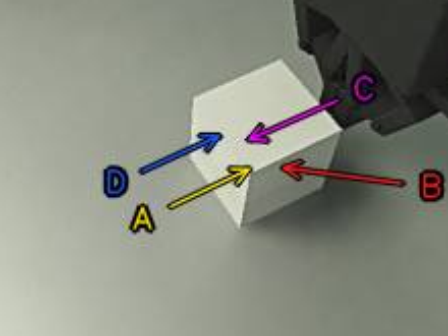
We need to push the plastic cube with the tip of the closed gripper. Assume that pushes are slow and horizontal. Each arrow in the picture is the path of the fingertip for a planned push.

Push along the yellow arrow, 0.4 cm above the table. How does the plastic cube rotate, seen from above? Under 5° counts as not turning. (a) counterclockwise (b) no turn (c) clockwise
b
